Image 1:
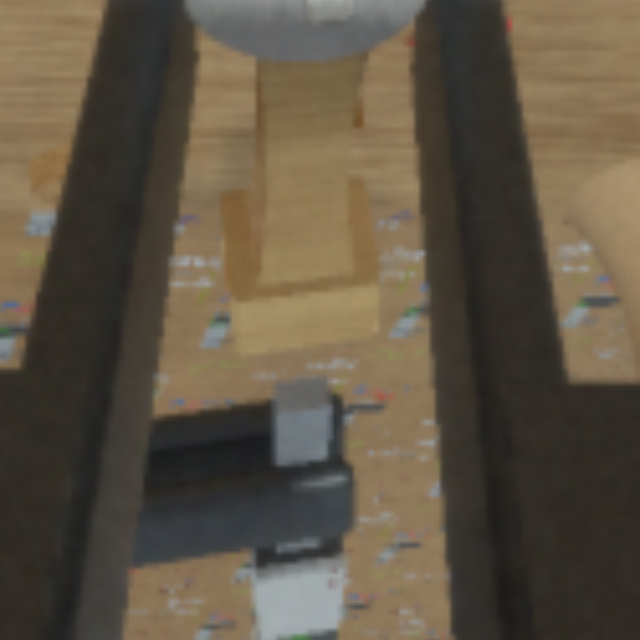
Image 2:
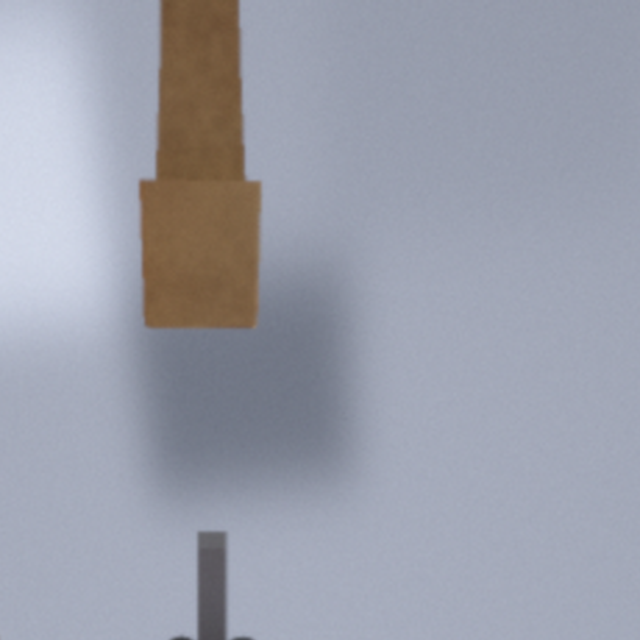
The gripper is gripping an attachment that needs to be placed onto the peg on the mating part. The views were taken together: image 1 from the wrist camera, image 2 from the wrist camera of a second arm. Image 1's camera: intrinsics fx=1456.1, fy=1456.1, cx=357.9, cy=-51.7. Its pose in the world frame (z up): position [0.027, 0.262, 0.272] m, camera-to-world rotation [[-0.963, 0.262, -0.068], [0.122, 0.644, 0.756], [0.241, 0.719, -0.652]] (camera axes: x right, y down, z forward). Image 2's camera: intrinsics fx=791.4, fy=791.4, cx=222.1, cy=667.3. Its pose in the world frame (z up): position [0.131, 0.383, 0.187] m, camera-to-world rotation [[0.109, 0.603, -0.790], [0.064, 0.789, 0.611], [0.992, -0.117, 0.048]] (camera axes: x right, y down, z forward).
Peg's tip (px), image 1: (302, 394)
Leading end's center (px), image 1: (298, 293)
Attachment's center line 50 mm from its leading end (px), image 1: (305, 39)
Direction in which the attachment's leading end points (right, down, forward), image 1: [-0.04, 0.61, 0.79]
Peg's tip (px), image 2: (212, 539)
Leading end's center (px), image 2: (201, 321)
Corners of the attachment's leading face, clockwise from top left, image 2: (152, 315), (251, 316), (258, 328), (143, 328)
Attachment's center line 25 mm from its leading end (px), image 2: (200, 56)
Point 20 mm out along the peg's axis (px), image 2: (212, 383)
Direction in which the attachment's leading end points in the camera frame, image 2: [-0.01, 0.88, 0.48]
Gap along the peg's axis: 27 mm
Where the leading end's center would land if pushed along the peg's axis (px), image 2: (202, 541)
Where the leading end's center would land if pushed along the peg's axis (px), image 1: (295, 385)
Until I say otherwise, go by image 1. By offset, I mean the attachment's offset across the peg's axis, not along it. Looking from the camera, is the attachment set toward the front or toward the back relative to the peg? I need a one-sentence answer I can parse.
It is set toward the back.
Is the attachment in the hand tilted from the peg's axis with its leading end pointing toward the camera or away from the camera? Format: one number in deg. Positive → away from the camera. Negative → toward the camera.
0.0
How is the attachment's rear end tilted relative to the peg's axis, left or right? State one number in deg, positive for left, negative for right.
0.0
